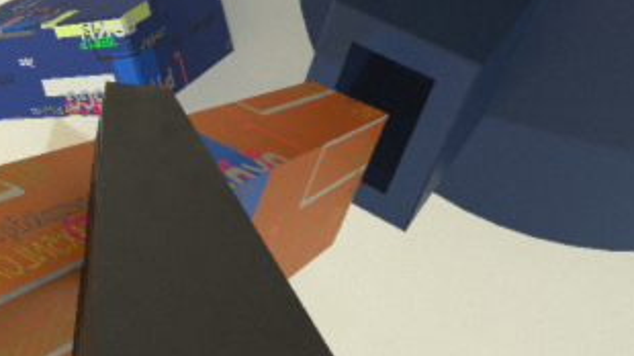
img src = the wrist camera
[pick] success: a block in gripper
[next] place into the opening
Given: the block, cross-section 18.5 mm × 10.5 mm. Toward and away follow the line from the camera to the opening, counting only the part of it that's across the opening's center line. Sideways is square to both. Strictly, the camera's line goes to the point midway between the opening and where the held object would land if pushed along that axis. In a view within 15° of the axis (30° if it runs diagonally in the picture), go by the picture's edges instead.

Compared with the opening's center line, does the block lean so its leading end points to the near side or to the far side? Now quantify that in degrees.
far side, 17°
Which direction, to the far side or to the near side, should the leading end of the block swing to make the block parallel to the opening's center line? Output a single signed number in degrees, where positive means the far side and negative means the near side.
-17
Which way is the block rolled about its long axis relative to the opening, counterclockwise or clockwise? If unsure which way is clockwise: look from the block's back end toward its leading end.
counterclockwise
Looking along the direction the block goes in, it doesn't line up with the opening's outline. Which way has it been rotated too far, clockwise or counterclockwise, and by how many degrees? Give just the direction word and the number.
counterclockwise 3
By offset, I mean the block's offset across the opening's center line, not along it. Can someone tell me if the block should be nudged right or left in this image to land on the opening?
It should be nudged right.
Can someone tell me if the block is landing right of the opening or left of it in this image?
It's landing left of it.
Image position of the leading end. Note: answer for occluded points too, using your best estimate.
(324, 161)
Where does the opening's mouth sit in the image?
(369, 119)
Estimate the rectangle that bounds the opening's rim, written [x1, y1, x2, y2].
[309, 41, 436, 194]
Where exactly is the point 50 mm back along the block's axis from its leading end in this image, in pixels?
(157, 247)
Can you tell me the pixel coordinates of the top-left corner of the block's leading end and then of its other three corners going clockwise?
(315, 86), (382, 116), (332, 235), (269, 203)
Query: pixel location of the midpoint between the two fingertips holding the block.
(103, 248)
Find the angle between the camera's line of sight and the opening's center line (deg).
32°
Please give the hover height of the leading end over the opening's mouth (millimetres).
14.6 mm
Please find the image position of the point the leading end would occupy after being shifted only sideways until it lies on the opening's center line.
(329, 163)
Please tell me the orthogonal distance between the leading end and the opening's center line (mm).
0.8 mm
